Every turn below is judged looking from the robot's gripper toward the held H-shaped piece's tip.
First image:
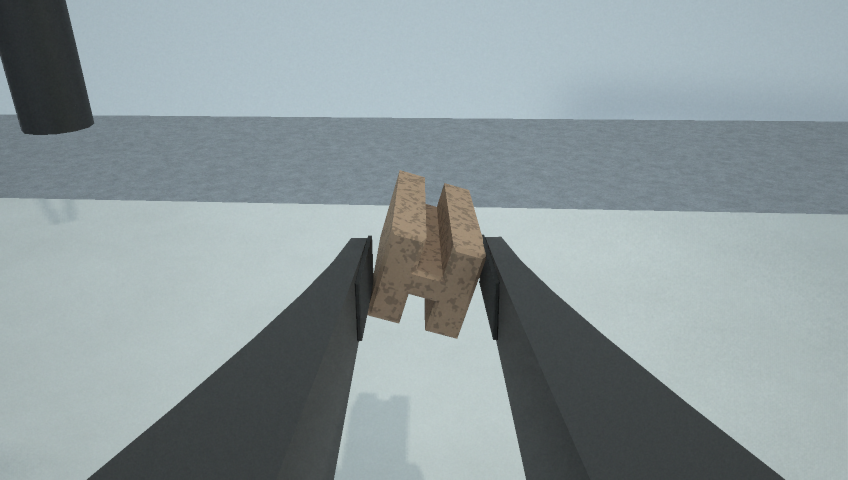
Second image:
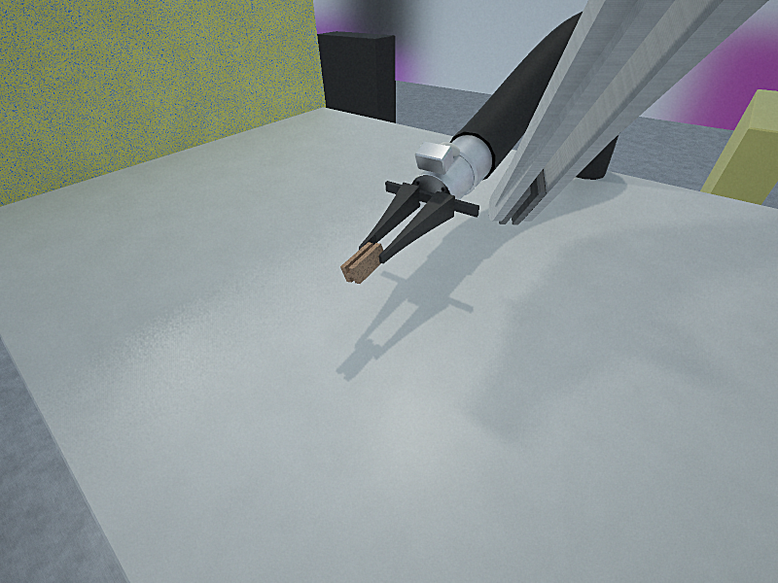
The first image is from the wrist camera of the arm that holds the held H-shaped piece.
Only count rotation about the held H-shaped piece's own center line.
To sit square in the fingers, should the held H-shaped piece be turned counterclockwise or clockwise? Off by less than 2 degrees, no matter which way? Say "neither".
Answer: counterclockwise
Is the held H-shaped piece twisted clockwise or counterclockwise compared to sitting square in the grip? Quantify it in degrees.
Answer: clockwise, 17 degrees
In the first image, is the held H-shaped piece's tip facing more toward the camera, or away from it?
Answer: away
